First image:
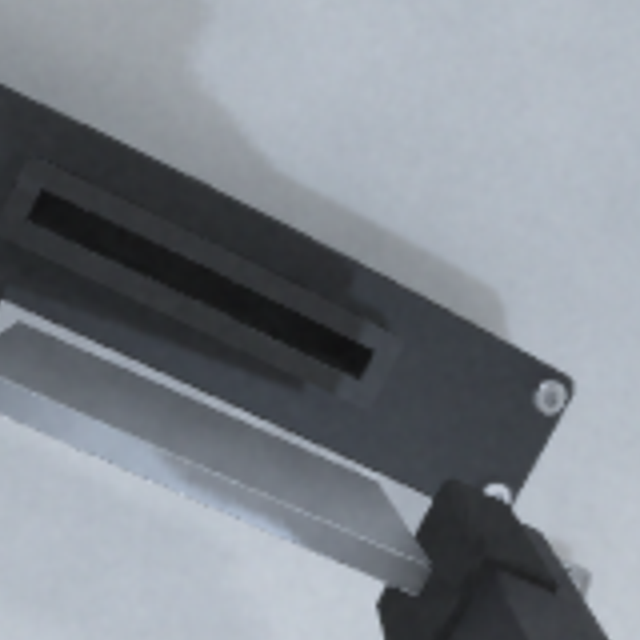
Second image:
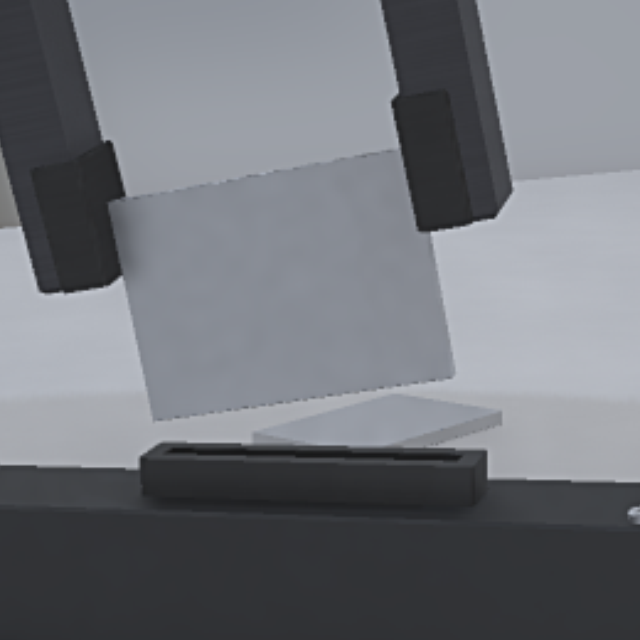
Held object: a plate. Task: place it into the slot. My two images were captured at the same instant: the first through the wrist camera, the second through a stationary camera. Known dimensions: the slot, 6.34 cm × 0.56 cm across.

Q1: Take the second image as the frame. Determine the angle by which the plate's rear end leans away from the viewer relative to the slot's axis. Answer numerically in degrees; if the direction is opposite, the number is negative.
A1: 3
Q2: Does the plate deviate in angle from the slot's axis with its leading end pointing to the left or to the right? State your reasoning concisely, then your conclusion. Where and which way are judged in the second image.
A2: Leading end at (301, 398)
30 mm back along its center line: (272, 249)
If it were straight, that would be at (293, 247)
The difference has a component of 21.3 px to the left
At about 5.16 px/mm, that's 21.3 / 5.16 = 4.1 mm
Its rear end leans asin(4.1 / 30) = 8° that way, so its leading end points to the right
Answer: right
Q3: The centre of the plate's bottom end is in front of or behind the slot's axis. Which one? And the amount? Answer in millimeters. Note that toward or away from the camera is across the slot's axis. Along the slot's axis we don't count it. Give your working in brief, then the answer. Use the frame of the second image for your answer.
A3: Leading end at (301, 398), slot at (310, 453)
Gap along the axis ≈ 15.8 mm
Pushed straight in, it lands at (305, 476)
Its miss has a component of 22.0 px toward the viewer
Scale that way ≈ 1.23 px/mm
Offset = 22.0 / 1.23 = 17.9 mm
Answer: 17.9 mm in front
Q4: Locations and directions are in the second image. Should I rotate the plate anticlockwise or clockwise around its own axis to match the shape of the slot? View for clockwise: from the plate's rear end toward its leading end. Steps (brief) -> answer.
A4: Across its leading end, its midline runs from (156, 419) to (454, 376)
Matched to the slot, that would run from (158, 418) to (453, 377)
So it's rolled about 2° anticlockwise
Answer: clockwise
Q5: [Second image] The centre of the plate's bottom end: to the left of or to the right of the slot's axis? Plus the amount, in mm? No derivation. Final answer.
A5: 1.1 mm left
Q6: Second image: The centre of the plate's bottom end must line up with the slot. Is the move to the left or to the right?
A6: right
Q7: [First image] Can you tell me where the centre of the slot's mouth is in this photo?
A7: (206, 287)
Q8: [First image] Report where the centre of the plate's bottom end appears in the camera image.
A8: (195, 413)
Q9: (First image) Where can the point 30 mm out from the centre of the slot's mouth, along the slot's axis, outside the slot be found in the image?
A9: (236, 317)
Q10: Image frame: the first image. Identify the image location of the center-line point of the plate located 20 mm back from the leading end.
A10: (195, 439)
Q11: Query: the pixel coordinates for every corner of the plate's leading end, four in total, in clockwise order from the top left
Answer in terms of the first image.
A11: (19, 320), (377, 480), (365, 503), (8, 344)
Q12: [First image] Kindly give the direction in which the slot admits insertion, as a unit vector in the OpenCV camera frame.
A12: [-0.17, -0.28, 0.95]
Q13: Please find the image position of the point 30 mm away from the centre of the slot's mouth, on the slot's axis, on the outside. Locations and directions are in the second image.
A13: (302, 311)
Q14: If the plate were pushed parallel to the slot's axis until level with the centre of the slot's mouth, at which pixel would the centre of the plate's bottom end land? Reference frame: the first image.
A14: (183, 389)
